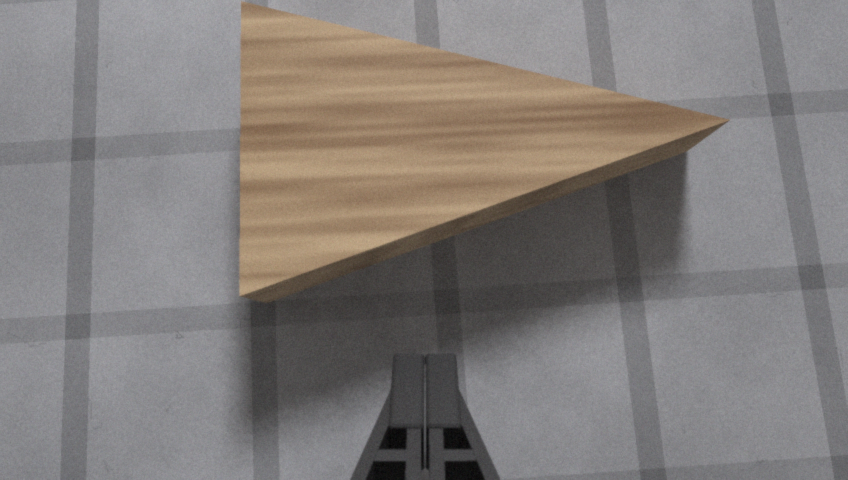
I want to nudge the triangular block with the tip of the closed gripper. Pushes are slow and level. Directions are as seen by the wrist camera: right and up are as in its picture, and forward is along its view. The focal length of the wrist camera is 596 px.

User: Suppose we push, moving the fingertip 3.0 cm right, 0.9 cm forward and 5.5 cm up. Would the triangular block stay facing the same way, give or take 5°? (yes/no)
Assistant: no

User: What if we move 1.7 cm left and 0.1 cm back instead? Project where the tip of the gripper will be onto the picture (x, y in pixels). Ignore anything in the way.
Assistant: (348, 377)
